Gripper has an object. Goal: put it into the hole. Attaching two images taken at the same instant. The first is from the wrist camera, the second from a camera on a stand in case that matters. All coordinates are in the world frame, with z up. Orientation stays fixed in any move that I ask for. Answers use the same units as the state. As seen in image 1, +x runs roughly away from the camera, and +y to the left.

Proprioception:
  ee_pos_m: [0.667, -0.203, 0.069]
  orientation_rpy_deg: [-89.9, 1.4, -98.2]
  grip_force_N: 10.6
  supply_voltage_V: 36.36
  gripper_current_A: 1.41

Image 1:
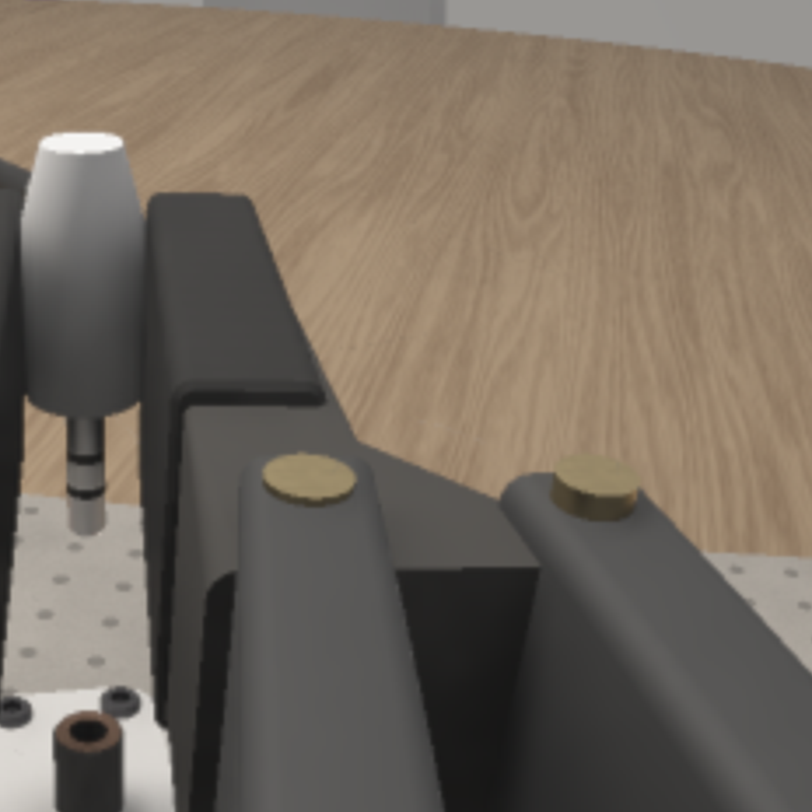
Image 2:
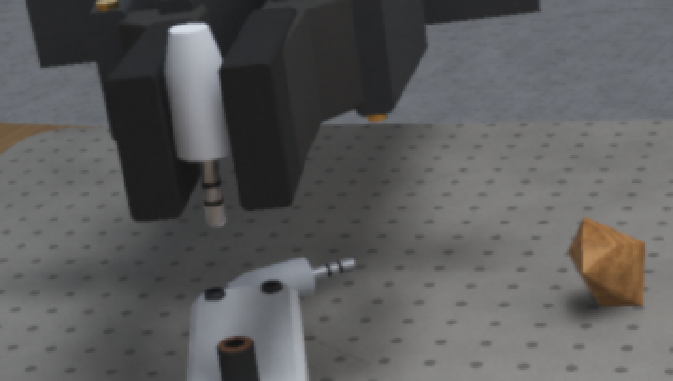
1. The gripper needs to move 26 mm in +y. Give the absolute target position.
[0.667, -0.177, 0.069]
